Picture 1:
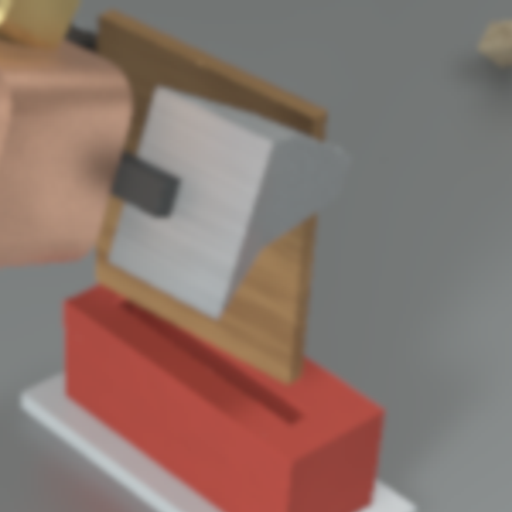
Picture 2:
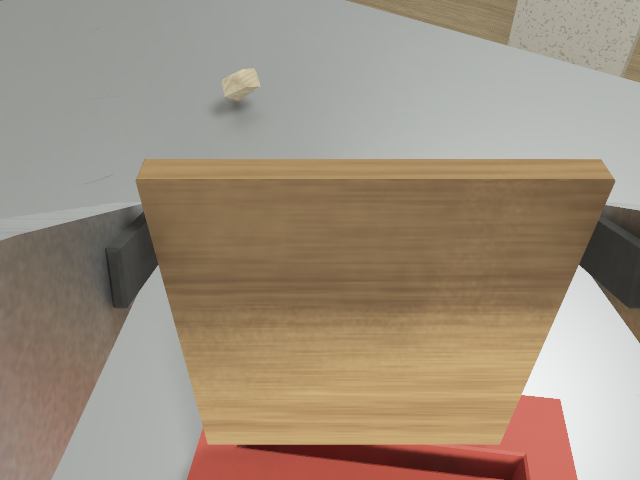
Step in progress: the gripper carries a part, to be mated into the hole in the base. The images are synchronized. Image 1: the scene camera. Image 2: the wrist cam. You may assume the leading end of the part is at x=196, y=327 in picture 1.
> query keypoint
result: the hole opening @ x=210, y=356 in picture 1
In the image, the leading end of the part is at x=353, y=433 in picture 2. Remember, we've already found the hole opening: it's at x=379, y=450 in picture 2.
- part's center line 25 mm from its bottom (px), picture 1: x=200, y=248
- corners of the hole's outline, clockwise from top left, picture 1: x=116, y=301, x=133, y=292, x=308, y=413, x=290, y=423
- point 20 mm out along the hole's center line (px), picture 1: x=213, y=294
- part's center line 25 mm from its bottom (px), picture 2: x=357, y=374
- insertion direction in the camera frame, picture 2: [0.00, 0.74, 0.67]
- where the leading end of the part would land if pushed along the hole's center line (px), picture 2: x=352, y=444
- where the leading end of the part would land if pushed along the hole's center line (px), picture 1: x=195, y=343

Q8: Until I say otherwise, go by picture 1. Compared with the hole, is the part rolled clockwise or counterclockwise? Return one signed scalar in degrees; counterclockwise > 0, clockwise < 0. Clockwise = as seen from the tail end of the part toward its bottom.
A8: 7

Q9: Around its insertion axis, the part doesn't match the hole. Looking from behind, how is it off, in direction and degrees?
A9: Counter-clockwise by 7°

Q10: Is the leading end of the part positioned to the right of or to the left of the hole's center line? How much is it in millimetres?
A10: 4.2 mm left

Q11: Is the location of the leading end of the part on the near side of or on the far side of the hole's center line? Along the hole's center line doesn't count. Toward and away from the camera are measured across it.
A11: far side

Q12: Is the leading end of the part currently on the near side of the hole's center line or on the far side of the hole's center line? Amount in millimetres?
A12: 5.2 mm to the far side

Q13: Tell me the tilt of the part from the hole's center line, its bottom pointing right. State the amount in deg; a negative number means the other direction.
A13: 0

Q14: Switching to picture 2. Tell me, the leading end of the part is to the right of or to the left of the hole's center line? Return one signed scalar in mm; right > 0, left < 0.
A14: -6.7

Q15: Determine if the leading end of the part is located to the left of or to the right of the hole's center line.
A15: left
